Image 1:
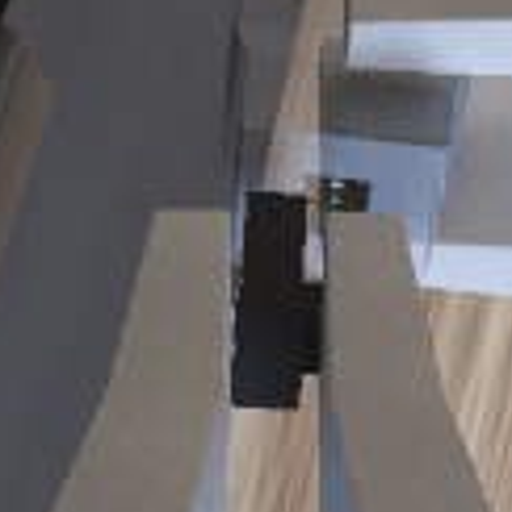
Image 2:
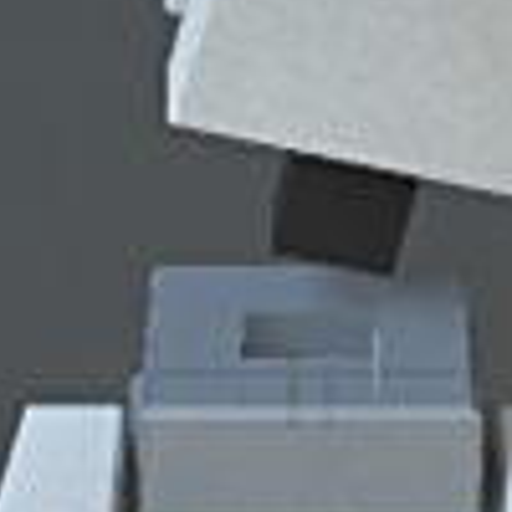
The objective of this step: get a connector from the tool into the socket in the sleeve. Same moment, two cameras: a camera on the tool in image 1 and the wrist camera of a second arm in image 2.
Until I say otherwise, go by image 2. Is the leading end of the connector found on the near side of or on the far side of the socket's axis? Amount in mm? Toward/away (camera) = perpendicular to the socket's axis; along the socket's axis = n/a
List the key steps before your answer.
Image 2: tip at (329, 246), socket at (310, 334)
Image 1: tip at (274, 225), socket at (334, 208)
Let g be the gap along the axis, d the offset away from image 2's camera, and s the offset to the right in image 2
s ≈ 1.1 mm
In image 2 it looks 5.0 mm out along the axis: 0.85 g + 0.52 d = 5.0
In image 1 it looks -4.4 mm across the axis (right is positive): -1.0 d + 0.03 s = -4.4
Solving: g = 3.2 mm, d = 4.4 mm
=> far side, 4.4 mm

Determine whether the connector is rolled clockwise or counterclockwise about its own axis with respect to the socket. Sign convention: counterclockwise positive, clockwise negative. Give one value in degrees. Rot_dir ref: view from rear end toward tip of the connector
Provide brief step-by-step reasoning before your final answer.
Across its tip, its midline runs from (268, 234) to (388, 258)
Matched to the socket, that would run from (268, 233) to (388, 259)
So it's rolled about 1° counterclockwise
=> 1

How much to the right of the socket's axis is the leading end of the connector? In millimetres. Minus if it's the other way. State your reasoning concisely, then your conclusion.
Tip at (329, 246), socket at (310, 334)
Gap along the axis ≈ 3.1 mm
Pushed straight in, it lands at (328, 294)
Its miss has a component of 18.9 px right
Scale that way ≈ 17.75 px/mm
Offset = 18.9 / 17.75 = 1.1 mm
=> 1.1

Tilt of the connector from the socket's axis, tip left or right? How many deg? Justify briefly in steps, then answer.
Tip at (329, 246)
10 mm back along its center line: (373, 96)
If it were straight, that would be at (329, 88)
The difference has a component of 43.5 px right
At about 18.17 px/mm, that's 43.5 / 18.17 = 2.4 mm
Its rear end leans asin(2.4 / 10) = 14° that way, so its tip points left
=> left, 14°

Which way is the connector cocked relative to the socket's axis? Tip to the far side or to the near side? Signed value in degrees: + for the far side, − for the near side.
3
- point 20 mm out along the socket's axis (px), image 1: (313, 433)
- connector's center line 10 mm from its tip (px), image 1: (269, 315)
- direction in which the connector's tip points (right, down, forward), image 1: [0.04, -0.52, 0.85]
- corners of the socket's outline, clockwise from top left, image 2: (243, 311), (376, 311), (378, 358), (241, 358)
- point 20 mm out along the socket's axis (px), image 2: (310, 7)
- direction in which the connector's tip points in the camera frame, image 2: [-0.24, 0.86, 0.45]
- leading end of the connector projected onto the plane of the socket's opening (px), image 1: (278, 193)

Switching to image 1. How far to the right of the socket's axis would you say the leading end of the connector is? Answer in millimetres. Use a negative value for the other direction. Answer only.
-4.4

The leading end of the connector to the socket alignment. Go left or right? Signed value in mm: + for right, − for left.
4.4

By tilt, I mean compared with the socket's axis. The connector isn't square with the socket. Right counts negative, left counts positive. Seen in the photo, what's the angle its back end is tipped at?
-3°

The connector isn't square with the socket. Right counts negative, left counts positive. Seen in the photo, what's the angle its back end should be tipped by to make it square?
3°
